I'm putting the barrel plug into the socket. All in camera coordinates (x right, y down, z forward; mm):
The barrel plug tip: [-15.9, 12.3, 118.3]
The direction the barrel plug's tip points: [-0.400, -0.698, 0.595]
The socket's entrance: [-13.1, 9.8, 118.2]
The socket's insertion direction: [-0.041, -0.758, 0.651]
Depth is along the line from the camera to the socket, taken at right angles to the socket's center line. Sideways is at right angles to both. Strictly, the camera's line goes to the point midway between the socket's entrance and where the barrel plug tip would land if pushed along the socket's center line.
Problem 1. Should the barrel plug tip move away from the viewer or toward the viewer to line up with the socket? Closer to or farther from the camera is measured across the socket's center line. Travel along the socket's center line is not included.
Toward
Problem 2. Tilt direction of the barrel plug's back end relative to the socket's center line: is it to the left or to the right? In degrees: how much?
21.1 degrees right
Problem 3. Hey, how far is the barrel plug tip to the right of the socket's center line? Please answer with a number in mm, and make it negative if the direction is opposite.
-2.7
